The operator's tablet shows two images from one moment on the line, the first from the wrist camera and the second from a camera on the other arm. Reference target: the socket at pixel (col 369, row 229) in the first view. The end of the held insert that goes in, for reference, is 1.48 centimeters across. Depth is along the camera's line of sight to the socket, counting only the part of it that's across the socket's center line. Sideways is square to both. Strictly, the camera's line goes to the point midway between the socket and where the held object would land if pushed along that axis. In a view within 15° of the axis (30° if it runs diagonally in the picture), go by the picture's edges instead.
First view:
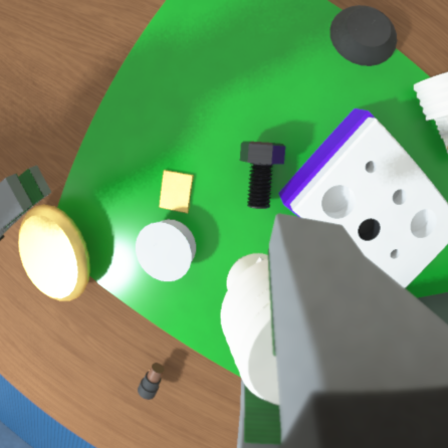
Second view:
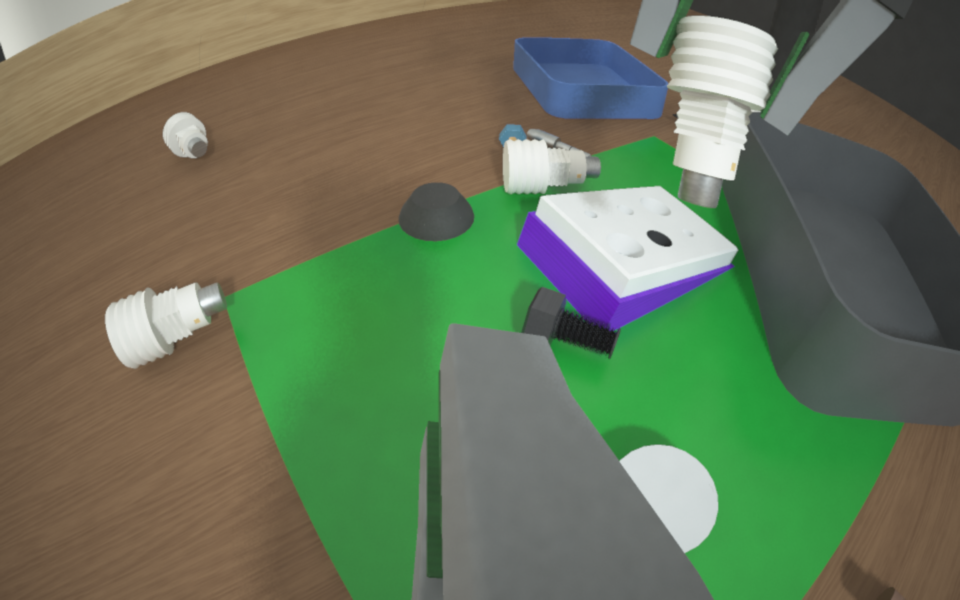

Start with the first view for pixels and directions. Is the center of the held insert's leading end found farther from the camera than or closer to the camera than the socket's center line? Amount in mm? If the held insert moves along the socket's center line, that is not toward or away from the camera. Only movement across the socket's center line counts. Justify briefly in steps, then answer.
The first view: tip at x=248, y=271, socket at x=369, y=229
The second view: tip at x=697, y=202, socket at x=659, y=238
Let g be the gap along the axis, d the offset away from the first view's camera, and s the offset to the right in the first view
s ≈ -63.9 mm
In the first view it looks -20.6 mm out along the axis: 0.52 g + 0.81 d + 0.26 s = -20.6
In the second view it looks 17.8 mm out along the axis: 0.9 g + 0.27 d + 0.34 s = 17.8
Solving: g = 56.2 mm, d = -41.0 mm
=> closer, 41.0 mm
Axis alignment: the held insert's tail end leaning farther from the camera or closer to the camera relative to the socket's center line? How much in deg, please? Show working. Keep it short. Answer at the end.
Tip at x=248, y=271
20 mm back along its center line: x=262, y=289
If it were straight, that would be at x=248, y=299
The difference has a component of 1.4 px closer to the camera
At about 2.38 px/mm, that's 1.4 / 2.38 = 0.6 mm
Its tail end leans asin(0.6 / 20) = 2° that way, so its tip points farther from the camera
=> closer, 2°
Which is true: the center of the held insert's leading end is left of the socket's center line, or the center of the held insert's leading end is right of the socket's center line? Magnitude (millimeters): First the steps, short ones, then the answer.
Tip at x=248, y=271, socket at x=369, y=229
Gap along the axis ≈ 56.3 mm
Pushed straight in, it lands at x=247, y=222
Its miss has a component of 106.2 px left
Scale that way ≈ 1.66 px/mm
Offset = 106.2 / 1.66 = 64.0 mm
=> left, 64.0 mm
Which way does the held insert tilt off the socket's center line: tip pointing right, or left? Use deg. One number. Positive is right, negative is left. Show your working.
Tip at x=248, y=271
20 mm back along its center line: x=262, y=289
If it were straight, that would be at x=248, y=299
The difference has a component of 15.9 px right
At about 2.66 px/mm, that's 15.9 / 2.66 = 6.0 mm
Its tail end leans asin(6.0 / 20) = 17° that way, so its tip points left
=> -17
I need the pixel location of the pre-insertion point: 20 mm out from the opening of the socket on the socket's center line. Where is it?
x=381, y=243
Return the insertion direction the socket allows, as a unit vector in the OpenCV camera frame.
[-0.11, -0.43, 0.90]
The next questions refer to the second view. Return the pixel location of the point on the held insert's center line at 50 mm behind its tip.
x=722, y=65
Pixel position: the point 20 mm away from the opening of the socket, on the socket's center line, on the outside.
x=673, y=207
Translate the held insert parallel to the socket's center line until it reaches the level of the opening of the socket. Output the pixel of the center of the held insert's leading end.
x=638, y=316
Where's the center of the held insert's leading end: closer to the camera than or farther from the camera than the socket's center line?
closer
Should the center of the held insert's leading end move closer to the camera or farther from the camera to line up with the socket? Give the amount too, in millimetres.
farther, 75.5 mm
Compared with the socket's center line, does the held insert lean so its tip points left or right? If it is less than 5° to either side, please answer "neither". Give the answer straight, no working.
right
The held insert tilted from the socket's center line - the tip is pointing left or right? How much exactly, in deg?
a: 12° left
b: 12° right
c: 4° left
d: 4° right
b
